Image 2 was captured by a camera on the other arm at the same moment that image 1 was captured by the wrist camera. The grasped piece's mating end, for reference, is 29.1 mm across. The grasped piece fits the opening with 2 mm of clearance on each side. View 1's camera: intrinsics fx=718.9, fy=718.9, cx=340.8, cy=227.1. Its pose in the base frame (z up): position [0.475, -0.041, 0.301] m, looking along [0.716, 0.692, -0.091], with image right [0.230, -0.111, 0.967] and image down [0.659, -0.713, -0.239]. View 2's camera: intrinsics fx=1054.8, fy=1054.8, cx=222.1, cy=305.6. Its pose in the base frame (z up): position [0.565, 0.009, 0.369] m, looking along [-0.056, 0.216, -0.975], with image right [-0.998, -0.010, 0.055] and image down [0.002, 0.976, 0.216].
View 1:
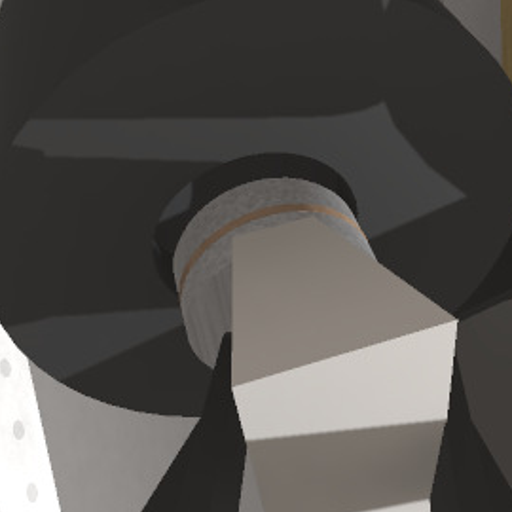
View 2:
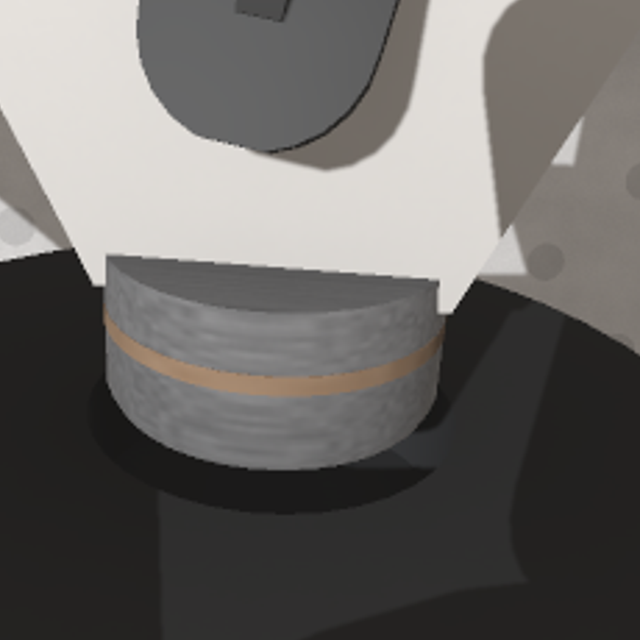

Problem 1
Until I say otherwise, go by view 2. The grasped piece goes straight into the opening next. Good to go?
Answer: Yes. It's lined up and straight, so slide it straight in.
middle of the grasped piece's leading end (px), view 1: (266, 248)
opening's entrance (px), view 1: (259, 238)
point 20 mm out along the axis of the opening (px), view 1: (293, 333)
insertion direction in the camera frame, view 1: [-0.32, -0.64, 0.70]
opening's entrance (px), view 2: (270, 404)
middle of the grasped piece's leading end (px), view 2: (270, 383)
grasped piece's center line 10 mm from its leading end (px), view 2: (275, 280)
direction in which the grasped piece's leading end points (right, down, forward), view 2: [-0.02, 0.91, 0.42]
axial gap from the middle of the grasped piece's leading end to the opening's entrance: 2 mm
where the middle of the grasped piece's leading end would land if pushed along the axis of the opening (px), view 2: (269, 407)
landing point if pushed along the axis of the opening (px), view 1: (262, 238)
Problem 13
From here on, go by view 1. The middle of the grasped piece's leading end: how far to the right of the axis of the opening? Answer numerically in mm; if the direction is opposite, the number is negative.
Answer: 0
